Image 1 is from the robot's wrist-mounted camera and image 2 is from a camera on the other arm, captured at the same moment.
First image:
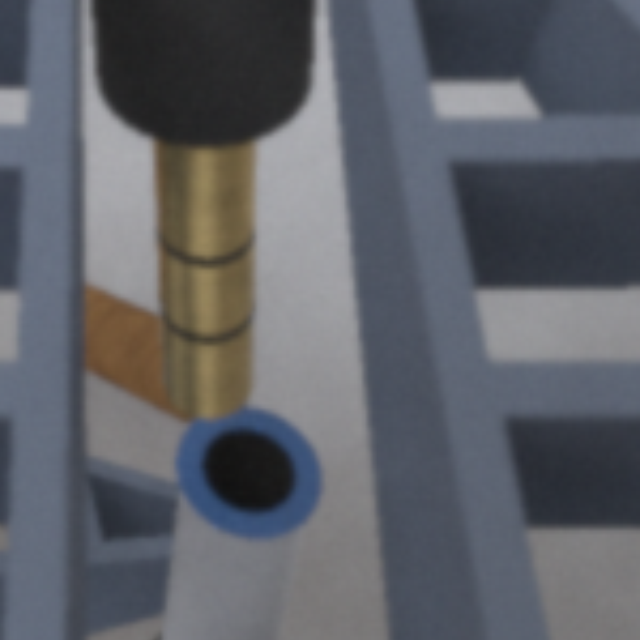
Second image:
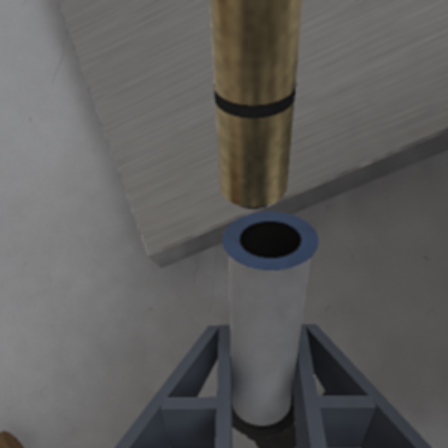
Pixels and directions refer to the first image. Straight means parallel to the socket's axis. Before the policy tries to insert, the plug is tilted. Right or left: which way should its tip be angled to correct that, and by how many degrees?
Left, 5 degrees
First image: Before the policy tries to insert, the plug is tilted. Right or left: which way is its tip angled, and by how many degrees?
Right, 5 degrees
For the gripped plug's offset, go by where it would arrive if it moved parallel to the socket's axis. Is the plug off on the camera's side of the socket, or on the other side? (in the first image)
the other side
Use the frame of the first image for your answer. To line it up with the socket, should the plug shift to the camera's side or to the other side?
the camera's side
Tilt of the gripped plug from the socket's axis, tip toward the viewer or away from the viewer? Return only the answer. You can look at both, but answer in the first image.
Away
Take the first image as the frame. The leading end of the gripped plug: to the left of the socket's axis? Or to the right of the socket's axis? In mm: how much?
3.7 mm left
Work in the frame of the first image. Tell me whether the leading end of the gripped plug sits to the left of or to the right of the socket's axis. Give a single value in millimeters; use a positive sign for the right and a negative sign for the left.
-3.7
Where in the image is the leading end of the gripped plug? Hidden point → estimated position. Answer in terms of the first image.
(208, 387)
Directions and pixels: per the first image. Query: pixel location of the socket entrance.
(248, 470)
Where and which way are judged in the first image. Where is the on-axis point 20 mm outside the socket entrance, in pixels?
(279, 287)
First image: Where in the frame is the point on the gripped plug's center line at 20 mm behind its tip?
(205, 190)
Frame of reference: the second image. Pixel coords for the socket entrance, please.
(270, 239)
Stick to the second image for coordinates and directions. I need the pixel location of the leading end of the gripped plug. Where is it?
(253, 193)
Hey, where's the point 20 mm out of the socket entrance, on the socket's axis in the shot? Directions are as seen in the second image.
(282, 24)
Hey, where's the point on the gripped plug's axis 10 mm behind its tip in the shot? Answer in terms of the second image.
(254, 83)
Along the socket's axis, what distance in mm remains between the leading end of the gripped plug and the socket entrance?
7.4 mm
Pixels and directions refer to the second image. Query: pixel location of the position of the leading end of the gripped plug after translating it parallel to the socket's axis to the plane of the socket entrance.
(251, 257)
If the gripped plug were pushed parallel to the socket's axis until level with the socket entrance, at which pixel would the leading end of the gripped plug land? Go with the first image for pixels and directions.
(199, 450)
